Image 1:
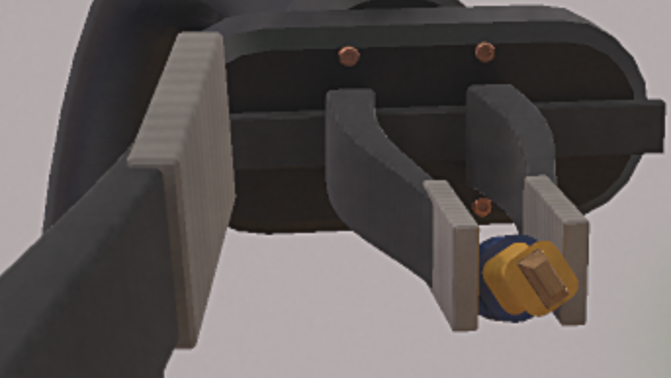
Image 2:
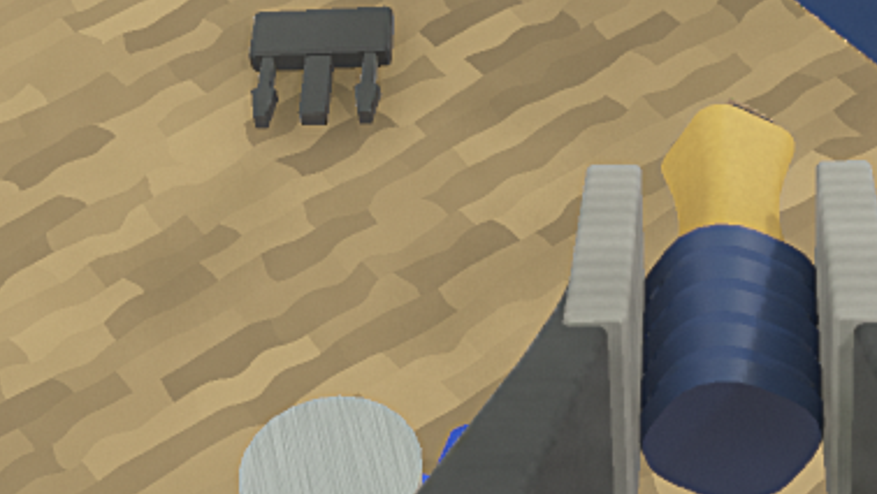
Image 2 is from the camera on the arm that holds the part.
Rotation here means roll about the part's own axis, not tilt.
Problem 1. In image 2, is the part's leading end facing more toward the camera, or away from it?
away
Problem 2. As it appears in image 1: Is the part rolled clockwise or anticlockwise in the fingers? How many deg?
31.1° anticlockwise
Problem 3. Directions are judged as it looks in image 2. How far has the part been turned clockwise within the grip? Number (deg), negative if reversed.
31.1
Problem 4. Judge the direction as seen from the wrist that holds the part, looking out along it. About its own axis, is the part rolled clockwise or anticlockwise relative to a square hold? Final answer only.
clockwise
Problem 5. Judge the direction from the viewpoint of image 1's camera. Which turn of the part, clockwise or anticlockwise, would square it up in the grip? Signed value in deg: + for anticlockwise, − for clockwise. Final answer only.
-31.1
